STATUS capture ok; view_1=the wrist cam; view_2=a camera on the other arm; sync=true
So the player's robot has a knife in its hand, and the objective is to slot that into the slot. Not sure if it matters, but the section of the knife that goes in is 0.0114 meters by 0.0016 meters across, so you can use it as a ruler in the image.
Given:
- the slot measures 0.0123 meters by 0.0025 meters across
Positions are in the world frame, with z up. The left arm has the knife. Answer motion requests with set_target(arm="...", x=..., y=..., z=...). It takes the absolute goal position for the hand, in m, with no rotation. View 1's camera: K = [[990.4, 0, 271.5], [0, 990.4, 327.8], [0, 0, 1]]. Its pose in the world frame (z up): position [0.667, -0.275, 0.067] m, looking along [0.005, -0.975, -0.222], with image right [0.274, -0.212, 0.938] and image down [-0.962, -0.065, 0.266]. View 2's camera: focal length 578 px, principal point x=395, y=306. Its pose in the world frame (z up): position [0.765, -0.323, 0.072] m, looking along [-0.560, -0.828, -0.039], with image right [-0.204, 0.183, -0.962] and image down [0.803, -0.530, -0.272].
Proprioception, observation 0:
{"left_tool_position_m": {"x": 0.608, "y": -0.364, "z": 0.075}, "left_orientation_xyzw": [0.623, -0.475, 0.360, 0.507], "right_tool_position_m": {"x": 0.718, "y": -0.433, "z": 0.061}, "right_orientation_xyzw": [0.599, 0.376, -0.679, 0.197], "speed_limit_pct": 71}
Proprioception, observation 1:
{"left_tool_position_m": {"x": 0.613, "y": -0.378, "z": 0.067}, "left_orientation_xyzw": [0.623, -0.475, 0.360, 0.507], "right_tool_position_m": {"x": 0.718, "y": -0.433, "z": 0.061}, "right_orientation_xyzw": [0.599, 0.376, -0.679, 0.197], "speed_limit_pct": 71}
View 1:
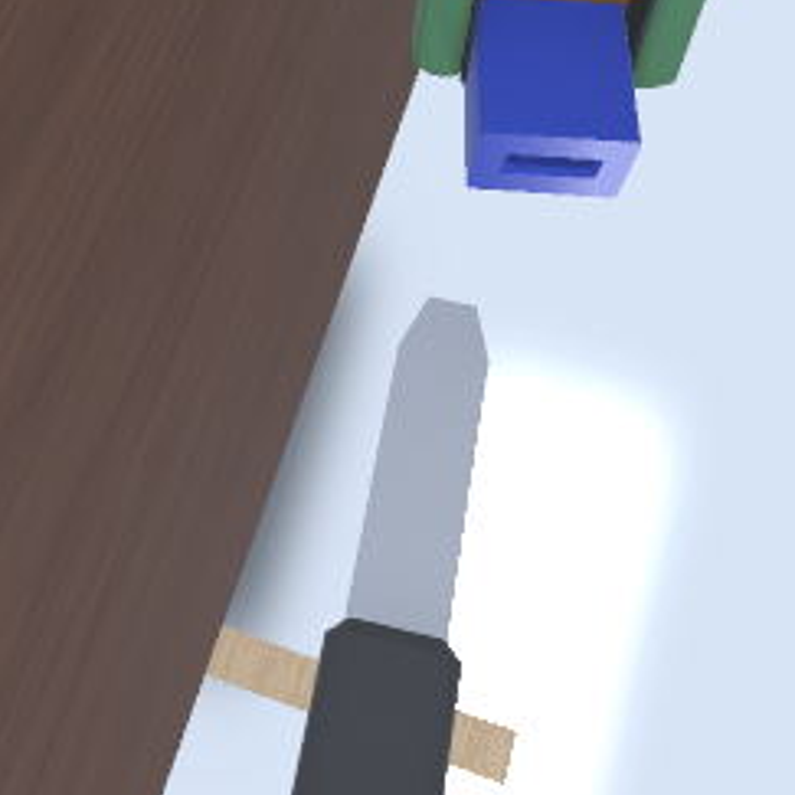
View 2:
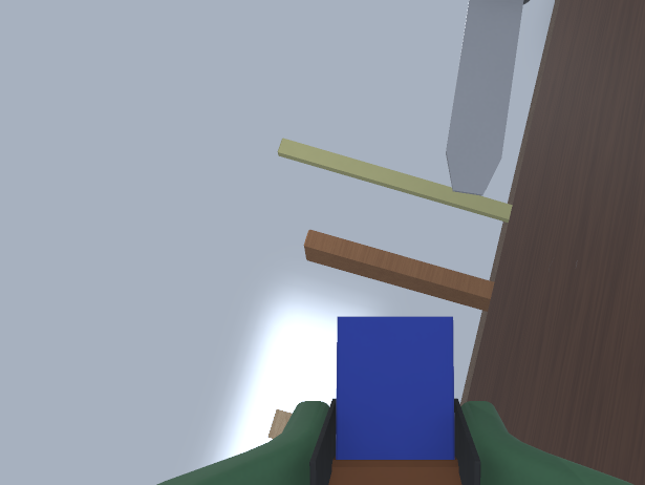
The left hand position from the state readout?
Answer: {"x": 0.613, "y": -0.378, "z": 0.067}
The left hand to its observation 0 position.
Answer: set_target(arm="left", x=0.608, y=-0.364, z=0.075)
